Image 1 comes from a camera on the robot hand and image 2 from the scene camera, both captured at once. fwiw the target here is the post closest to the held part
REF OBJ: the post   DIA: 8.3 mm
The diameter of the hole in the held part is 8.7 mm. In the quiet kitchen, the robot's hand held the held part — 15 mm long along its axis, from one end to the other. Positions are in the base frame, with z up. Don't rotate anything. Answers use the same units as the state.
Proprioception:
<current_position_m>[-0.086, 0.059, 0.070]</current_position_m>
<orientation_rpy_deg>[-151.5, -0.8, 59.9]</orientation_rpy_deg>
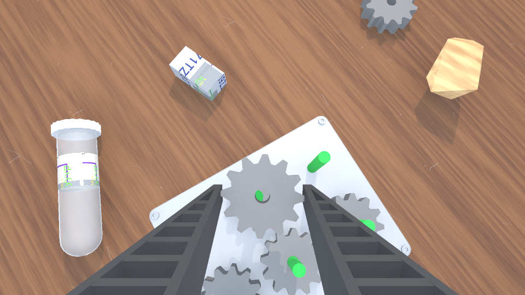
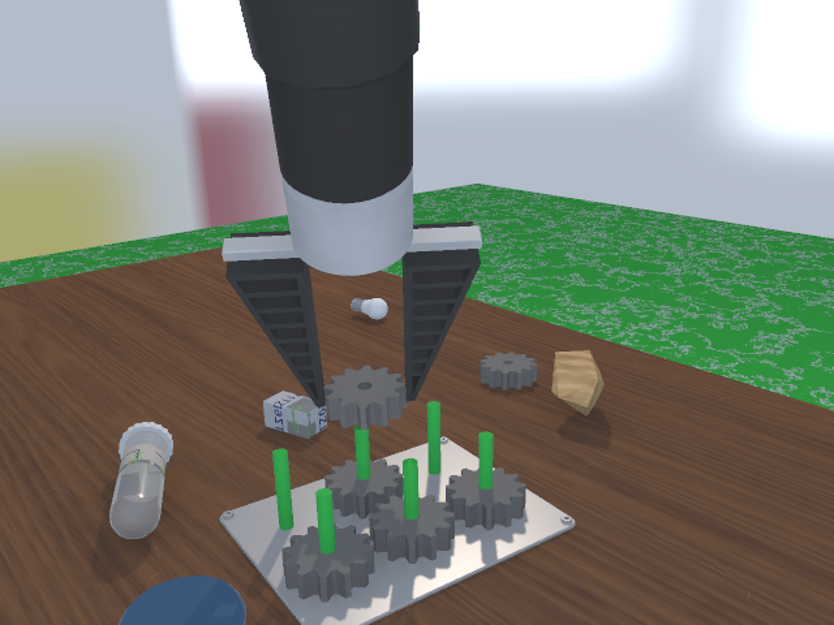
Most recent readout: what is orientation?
[-151.5, -0.8, 59.9]
